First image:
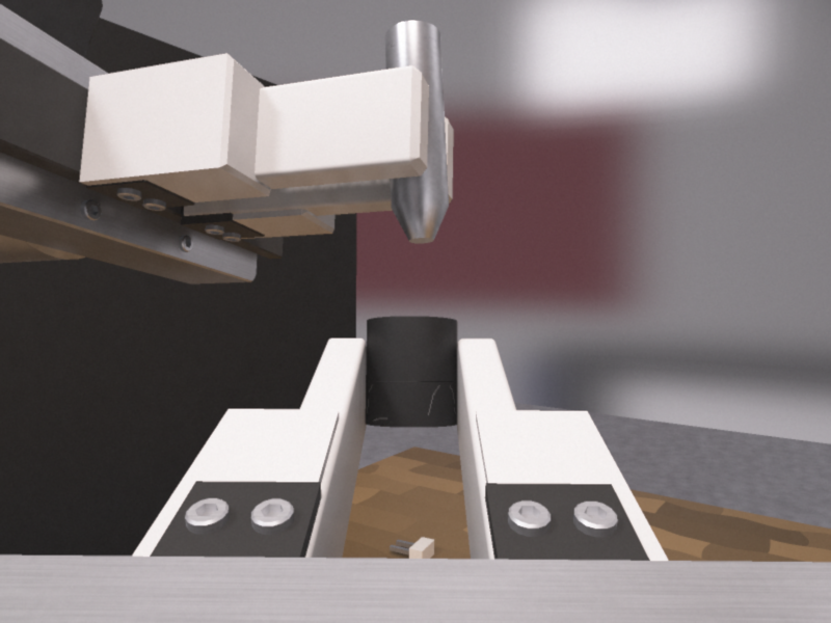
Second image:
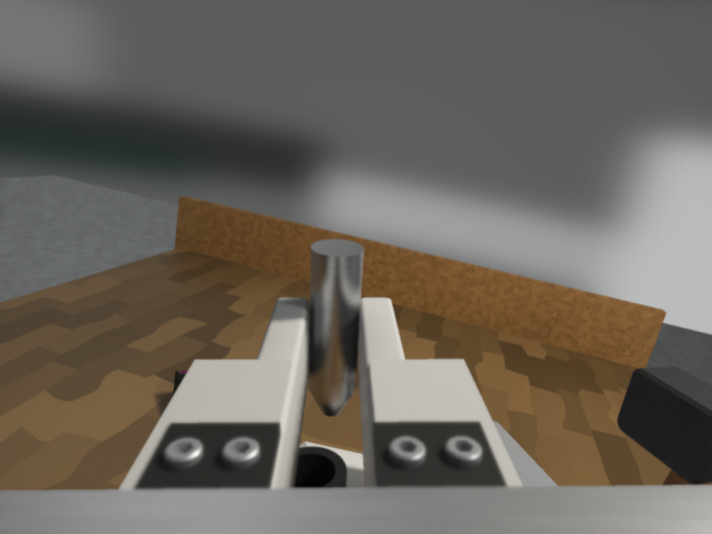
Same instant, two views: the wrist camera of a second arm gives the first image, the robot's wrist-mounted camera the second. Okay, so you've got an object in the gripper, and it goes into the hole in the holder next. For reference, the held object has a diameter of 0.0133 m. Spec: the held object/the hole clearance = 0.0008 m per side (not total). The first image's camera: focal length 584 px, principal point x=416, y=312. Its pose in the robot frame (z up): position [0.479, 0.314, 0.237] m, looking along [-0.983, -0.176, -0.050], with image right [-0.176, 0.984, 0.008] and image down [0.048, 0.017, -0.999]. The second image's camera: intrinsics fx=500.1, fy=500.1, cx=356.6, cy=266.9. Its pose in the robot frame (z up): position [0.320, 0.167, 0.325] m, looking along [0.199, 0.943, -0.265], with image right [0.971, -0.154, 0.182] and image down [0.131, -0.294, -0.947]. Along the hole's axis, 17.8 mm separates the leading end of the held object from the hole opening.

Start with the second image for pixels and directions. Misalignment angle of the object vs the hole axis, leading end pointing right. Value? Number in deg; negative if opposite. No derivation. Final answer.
-1
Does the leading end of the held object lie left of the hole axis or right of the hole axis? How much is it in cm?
0.61 cm right
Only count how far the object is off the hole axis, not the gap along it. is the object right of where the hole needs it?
yes
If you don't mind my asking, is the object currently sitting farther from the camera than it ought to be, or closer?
farther
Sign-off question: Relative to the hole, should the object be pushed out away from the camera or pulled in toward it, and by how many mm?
In toward the camera, 3.8 mm
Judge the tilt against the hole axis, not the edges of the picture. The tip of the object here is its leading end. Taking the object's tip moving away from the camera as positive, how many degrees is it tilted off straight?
2°
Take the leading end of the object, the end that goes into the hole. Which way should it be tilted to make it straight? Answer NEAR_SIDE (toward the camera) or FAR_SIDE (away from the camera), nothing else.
NEAR_SIDE
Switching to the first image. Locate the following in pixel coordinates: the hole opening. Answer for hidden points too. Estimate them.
x=412, y=321
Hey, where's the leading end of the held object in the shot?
x=421, y=240
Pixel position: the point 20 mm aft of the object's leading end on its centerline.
x=417, y=156
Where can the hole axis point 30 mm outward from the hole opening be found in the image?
x=412, y=198
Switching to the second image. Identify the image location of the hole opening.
x=310, y=470
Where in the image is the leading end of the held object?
x=331, y=410
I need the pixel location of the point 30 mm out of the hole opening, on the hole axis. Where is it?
x=309, y=380
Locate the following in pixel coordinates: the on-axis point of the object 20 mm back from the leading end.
x=333, y=349
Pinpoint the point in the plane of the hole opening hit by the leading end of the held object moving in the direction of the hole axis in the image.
x=330, y=461
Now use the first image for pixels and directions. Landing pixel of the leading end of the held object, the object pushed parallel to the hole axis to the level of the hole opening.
x=421, y=317
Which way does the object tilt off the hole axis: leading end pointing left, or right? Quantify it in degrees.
3° right
